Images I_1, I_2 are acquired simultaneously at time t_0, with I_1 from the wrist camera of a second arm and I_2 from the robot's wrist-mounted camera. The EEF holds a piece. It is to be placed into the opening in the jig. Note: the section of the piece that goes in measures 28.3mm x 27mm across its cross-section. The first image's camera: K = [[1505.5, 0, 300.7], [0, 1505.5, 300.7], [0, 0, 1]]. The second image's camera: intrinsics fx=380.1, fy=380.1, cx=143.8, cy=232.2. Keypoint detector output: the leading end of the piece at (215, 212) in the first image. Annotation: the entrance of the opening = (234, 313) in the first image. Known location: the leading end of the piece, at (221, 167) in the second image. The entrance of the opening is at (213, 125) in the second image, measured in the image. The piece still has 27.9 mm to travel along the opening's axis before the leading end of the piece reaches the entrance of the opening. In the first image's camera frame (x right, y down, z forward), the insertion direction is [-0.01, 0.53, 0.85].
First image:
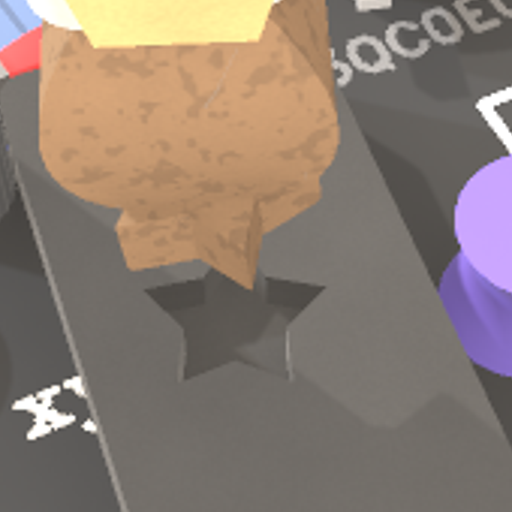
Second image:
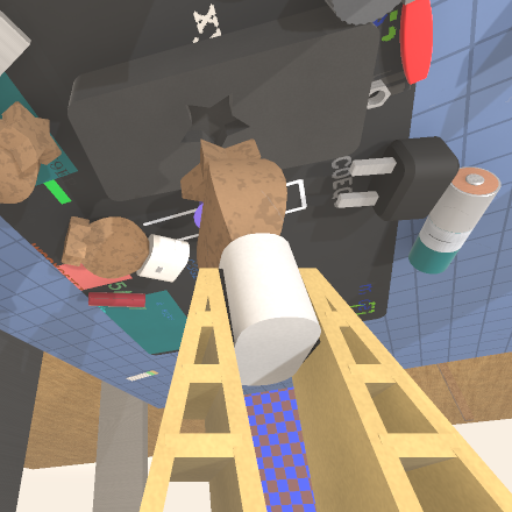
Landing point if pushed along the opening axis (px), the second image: (212, 121)

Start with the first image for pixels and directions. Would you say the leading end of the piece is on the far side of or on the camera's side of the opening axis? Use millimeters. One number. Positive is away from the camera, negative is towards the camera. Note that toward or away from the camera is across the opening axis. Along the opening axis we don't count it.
-1
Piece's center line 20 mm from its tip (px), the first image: (196, 122)
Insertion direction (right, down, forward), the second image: [0.00, -0.77, 0.64]

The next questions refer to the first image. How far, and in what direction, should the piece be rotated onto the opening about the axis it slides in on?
16 degrees counterclockwise
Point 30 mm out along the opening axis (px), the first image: (229, 200)
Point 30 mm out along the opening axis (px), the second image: (222, 176)
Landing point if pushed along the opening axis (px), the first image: (221, 317)

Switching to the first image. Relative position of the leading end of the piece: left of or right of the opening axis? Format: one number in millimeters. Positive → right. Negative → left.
-2

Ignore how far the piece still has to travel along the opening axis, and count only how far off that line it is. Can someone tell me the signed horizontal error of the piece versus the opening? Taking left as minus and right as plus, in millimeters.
-2 mm

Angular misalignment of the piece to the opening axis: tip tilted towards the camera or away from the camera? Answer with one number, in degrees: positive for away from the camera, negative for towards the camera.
-1
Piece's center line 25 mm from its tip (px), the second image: (233, 216)

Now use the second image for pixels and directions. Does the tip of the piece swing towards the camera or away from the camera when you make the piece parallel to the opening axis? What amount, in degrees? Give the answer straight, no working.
5° towards

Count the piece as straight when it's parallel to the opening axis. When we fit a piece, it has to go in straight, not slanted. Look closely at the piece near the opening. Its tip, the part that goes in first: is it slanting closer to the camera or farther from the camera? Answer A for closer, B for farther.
B
